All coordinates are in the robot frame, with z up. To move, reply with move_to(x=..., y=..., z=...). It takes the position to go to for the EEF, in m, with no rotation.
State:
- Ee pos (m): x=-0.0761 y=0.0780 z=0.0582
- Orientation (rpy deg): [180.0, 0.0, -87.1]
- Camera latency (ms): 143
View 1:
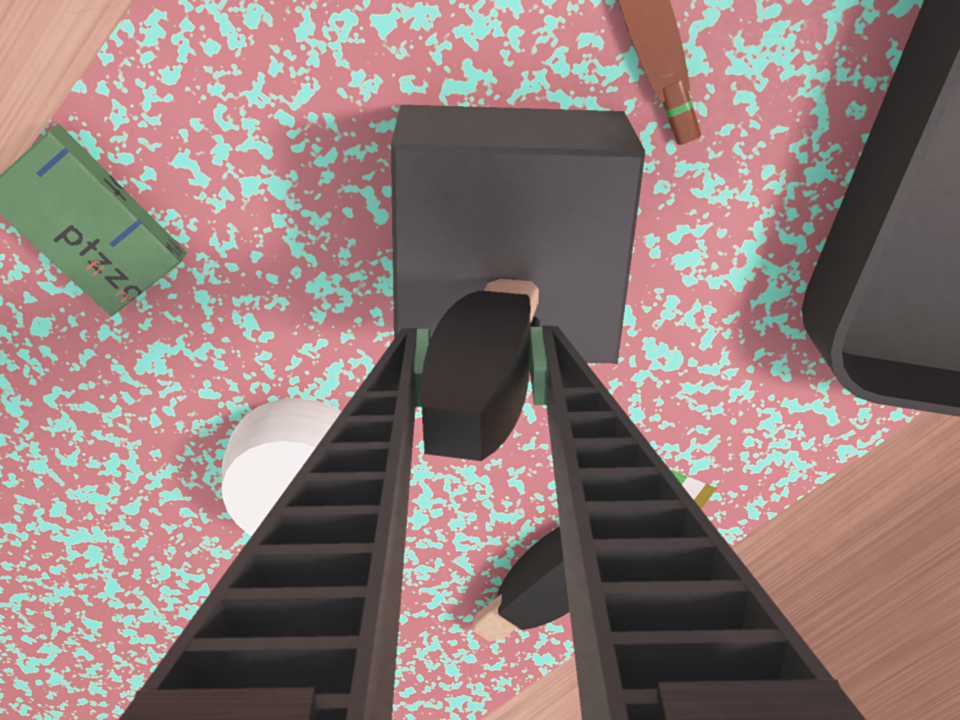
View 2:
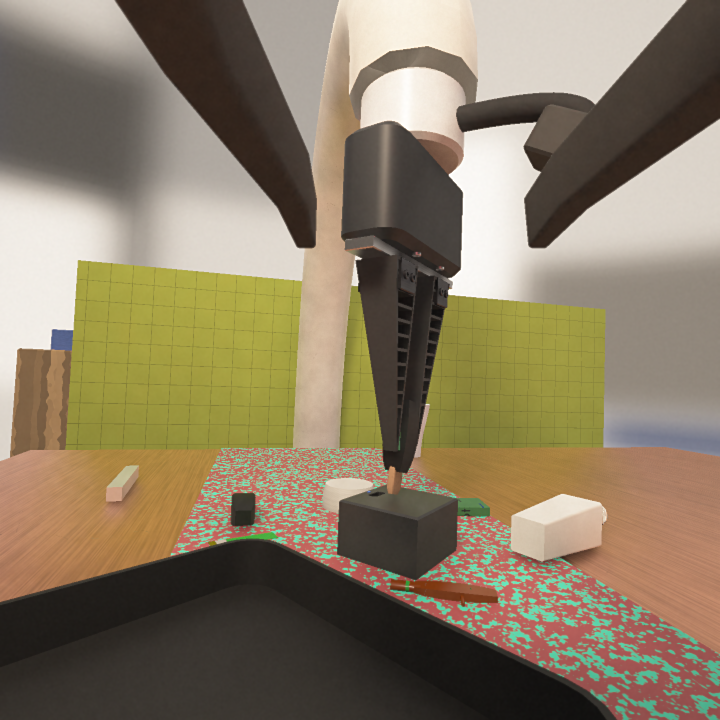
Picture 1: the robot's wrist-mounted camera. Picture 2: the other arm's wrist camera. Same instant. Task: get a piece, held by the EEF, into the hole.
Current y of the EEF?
0.0780
